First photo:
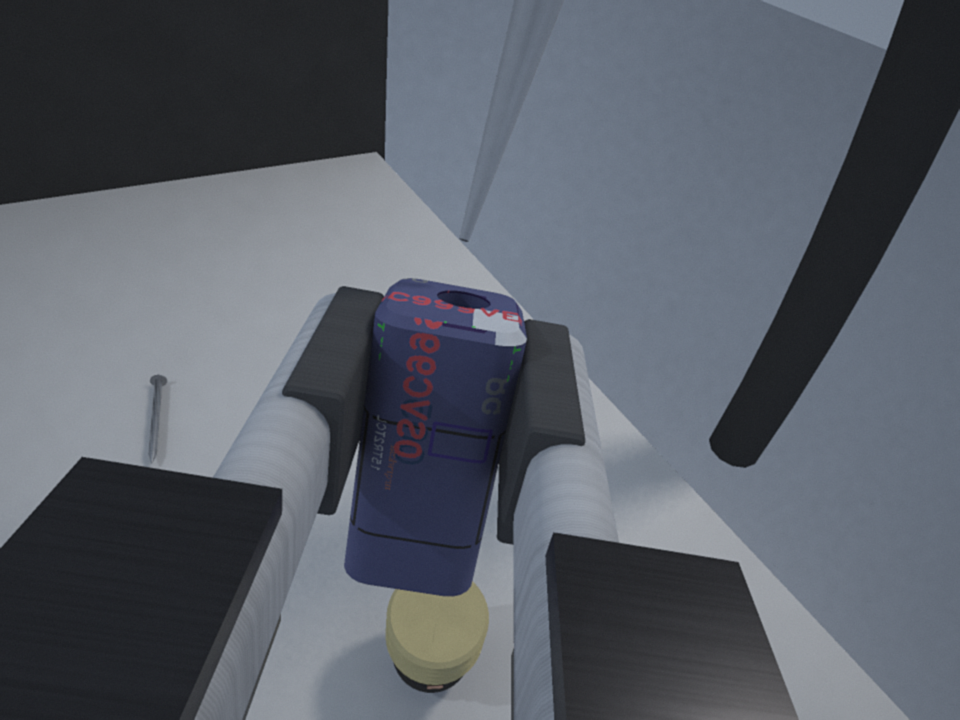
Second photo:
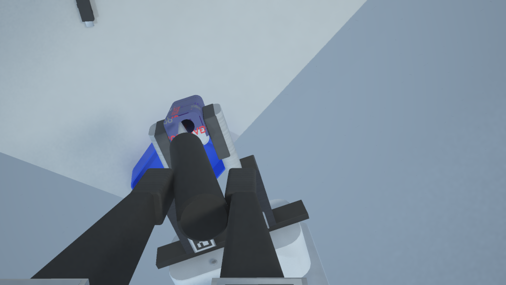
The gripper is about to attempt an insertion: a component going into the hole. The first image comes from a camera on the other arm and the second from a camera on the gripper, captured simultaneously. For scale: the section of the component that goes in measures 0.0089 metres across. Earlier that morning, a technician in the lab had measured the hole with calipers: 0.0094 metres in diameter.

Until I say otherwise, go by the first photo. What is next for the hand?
Swing the component's tail end 7° to the left, pivoting on its tip. Move the component 1.8 mm to the right and 5.3 mm nearer to the camera. Then guide it straight in.
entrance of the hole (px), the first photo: [463, 299]
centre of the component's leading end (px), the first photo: [463, 240]
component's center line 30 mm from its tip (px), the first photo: [520, 59]
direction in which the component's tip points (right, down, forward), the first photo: [-0.30, 0.87, 0.38]
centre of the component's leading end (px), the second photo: [180, 123]
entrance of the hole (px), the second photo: [186, 126]
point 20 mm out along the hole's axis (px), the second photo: [184, 135]
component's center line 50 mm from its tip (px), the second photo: [186, 147]
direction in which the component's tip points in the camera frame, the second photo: [-0.25, -0.28, 0.93]
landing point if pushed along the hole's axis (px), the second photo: [181, 119]
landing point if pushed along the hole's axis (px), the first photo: [455, 289]
